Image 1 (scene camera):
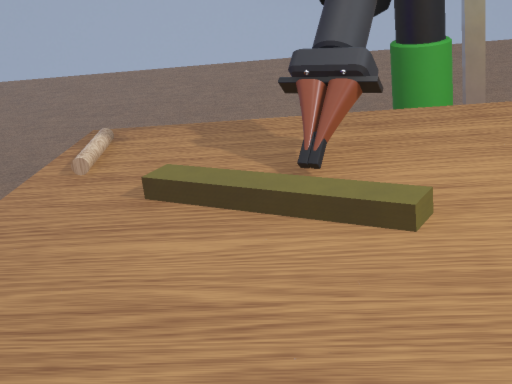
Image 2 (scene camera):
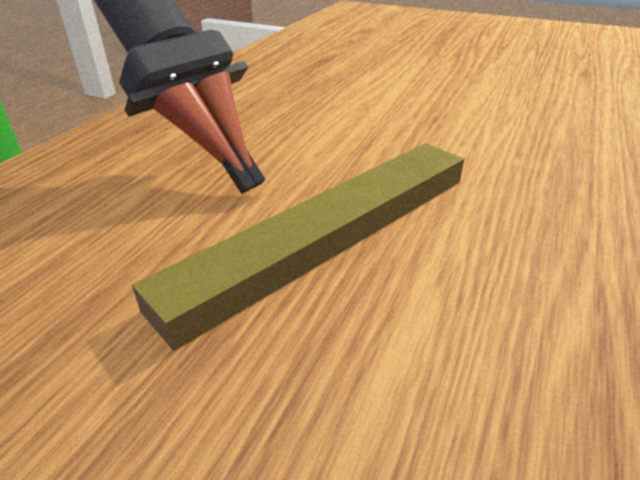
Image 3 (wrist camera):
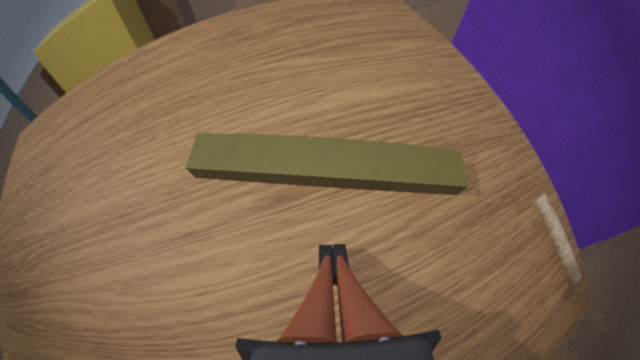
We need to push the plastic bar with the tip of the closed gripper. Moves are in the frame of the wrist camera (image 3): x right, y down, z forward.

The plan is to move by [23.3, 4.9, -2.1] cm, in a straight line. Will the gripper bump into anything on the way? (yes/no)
no
